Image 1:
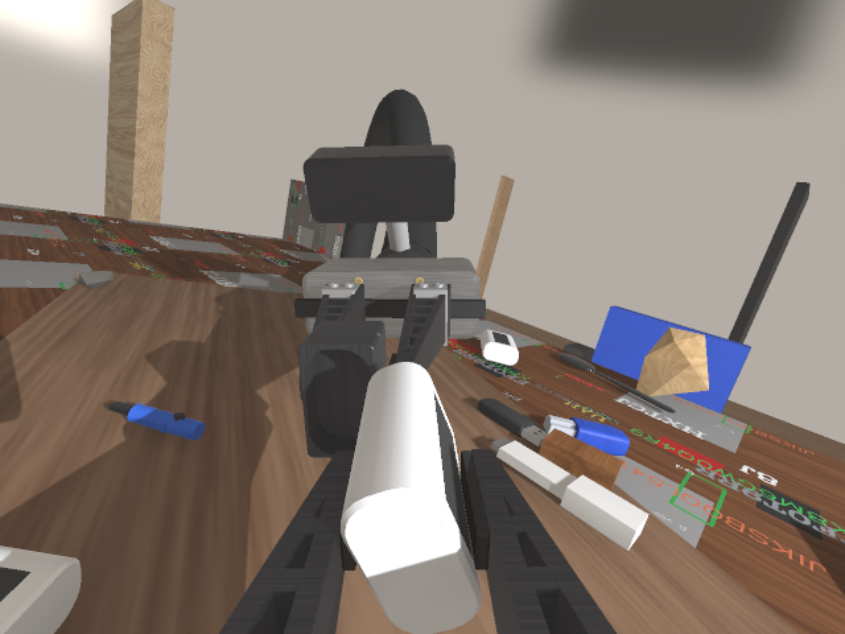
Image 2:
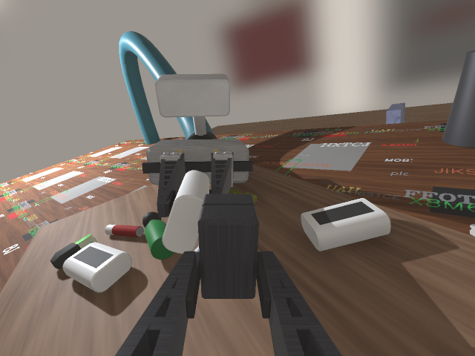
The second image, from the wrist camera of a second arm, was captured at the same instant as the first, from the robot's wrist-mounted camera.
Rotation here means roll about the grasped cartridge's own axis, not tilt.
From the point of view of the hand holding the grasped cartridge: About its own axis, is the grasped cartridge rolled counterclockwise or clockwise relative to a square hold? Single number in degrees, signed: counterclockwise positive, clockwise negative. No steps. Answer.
20.4
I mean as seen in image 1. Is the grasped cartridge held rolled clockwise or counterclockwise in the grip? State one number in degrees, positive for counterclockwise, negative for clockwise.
20.4
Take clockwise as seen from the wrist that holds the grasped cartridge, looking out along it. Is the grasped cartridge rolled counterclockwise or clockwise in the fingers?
Counterclockwise
